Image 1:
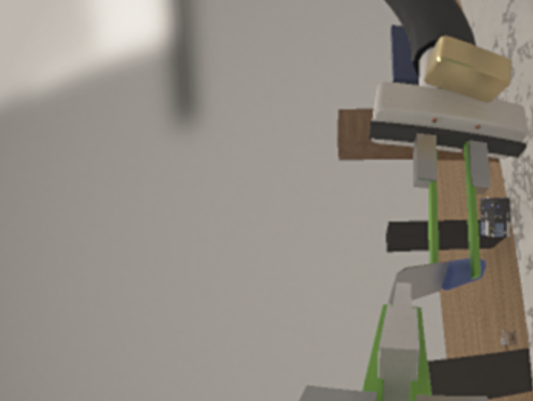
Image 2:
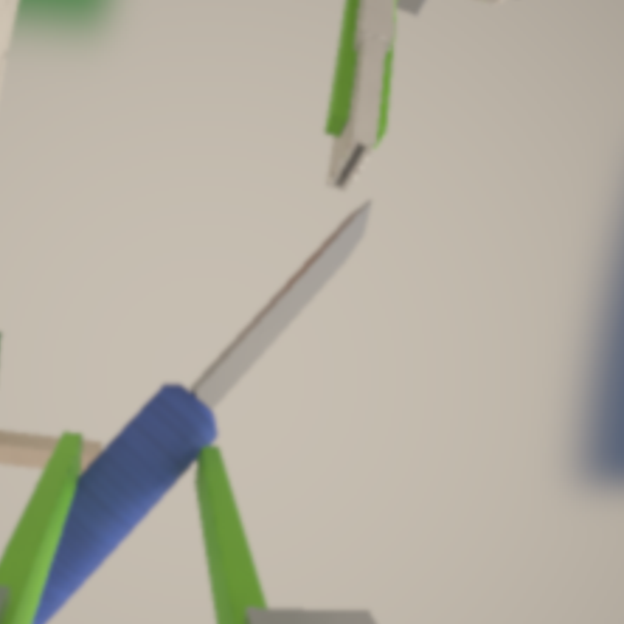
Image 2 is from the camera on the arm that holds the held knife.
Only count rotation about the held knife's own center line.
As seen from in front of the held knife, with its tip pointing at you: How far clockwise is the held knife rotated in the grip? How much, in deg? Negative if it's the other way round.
+14.9

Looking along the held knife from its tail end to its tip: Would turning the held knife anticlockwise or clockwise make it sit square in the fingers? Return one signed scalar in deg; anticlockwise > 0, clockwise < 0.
-14.9

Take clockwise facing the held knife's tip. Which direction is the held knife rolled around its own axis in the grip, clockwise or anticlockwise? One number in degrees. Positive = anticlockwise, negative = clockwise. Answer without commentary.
-14.9

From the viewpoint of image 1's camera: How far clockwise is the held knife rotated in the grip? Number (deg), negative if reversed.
+14.9
